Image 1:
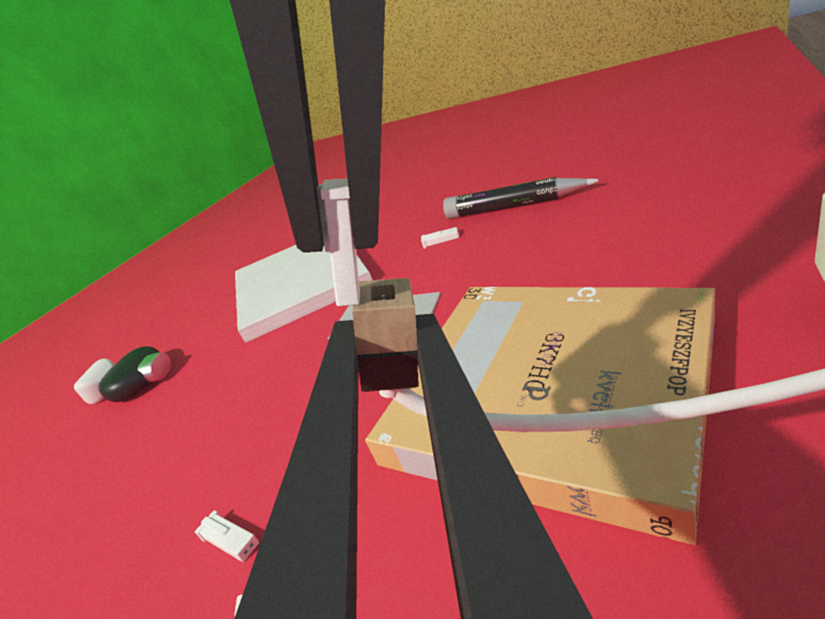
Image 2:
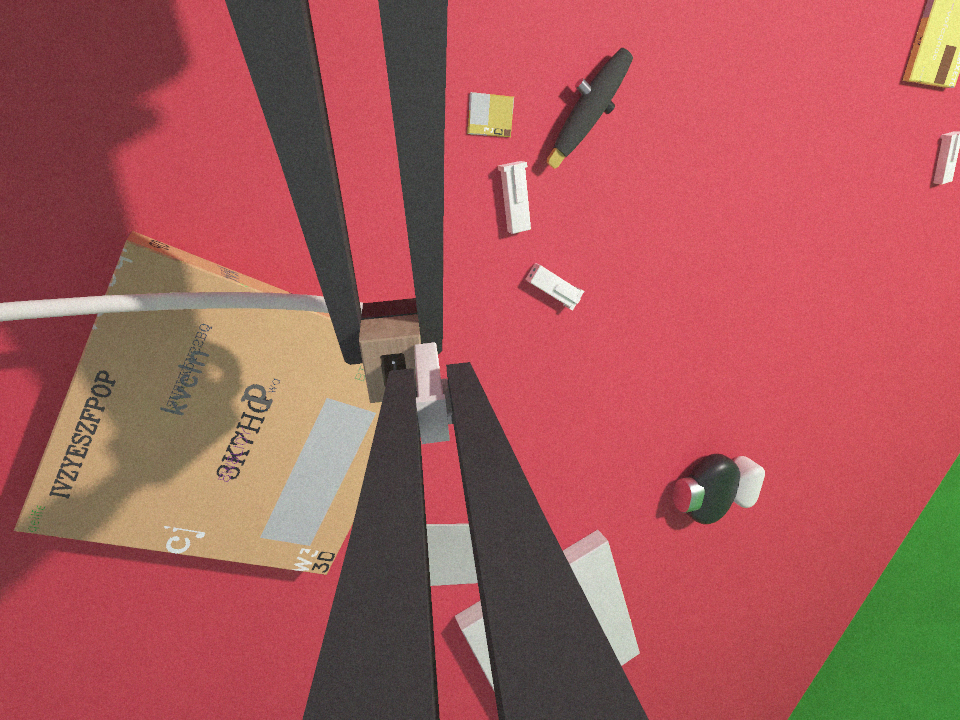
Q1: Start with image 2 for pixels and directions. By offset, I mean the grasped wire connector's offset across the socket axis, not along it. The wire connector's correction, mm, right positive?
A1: -8 mm
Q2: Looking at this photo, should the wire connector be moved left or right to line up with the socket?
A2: It should be moved left.
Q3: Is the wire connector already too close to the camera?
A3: Yes
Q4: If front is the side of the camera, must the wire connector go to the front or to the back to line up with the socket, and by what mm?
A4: To the back, 3 mm.
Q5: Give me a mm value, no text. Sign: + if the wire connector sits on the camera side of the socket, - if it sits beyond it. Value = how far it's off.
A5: 3
